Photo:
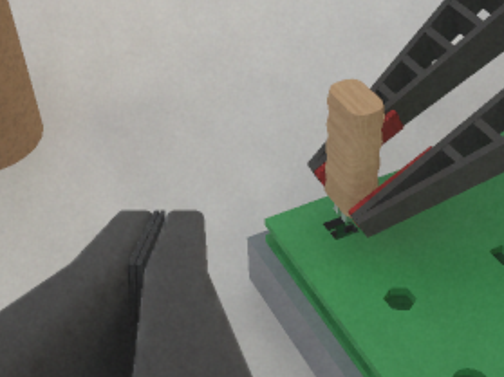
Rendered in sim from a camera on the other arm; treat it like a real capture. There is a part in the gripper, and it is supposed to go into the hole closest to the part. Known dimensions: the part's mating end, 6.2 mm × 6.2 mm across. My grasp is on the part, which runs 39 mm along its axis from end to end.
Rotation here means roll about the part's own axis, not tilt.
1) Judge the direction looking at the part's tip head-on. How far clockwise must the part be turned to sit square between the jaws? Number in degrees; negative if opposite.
0
